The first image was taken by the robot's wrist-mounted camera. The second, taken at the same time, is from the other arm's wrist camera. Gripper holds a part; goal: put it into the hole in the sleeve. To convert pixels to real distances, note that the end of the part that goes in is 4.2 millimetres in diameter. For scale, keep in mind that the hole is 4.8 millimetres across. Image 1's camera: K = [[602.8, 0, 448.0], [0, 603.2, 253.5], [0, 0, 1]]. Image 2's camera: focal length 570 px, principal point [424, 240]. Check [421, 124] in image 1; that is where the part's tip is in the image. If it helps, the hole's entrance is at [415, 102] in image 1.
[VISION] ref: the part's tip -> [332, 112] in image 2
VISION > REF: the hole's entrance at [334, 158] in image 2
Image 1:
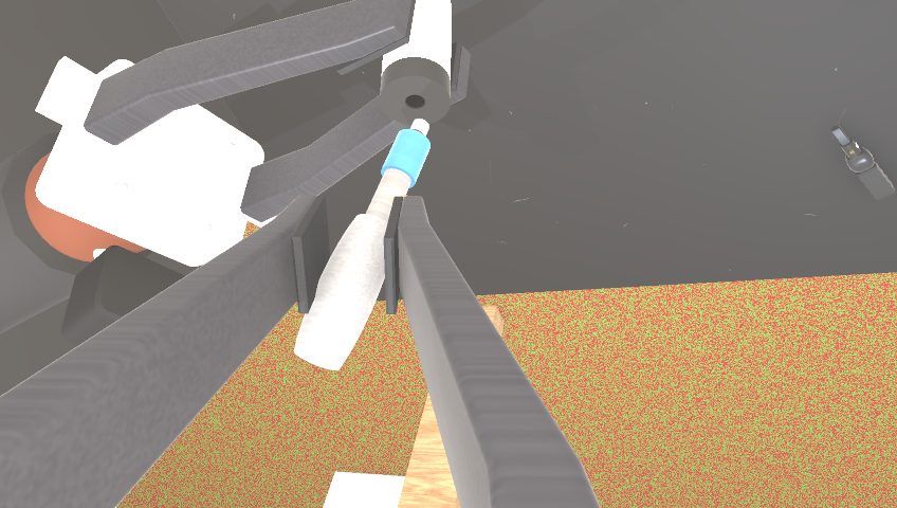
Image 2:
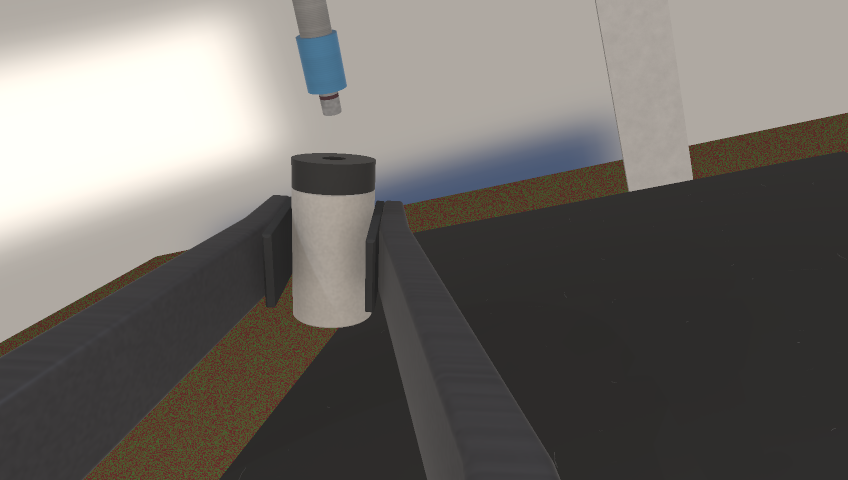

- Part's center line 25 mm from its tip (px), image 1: [385, 204]
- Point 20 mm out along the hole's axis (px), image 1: [412, 163]
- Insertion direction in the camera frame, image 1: [0.00, -0.88, 0.48]
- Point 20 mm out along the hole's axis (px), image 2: [334, 64]
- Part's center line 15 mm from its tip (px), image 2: [318, 43]
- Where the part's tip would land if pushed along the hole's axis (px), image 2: [332, 156]
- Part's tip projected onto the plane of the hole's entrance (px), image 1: [422, 95]

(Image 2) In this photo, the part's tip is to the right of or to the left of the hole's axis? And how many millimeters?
0.4 mm left

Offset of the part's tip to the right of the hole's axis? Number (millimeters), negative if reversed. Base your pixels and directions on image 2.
-0.4

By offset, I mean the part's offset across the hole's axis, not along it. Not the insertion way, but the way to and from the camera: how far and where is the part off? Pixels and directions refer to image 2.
3.3 mm too far from the camera

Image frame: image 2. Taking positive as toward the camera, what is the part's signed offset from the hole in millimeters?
-3.3 mm

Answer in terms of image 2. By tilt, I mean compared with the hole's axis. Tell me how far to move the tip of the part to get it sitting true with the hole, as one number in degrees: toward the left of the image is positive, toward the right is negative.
12°

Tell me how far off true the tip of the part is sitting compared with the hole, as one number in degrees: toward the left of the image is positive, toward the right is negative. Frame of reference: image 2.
-12°

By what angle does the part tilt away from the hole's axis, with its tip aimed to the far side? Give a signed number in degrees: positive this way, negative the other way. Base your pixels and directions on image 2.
14

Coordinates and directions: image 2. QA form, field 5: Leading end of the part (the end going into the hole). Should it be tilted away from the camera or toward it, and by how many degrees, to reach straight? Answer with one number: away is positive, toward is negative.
-14°

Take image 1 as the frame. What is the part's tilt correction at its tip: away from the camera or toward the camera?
The tip needs 2° away from the camera.

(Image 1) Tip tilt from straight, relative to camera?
2° toward the camera.
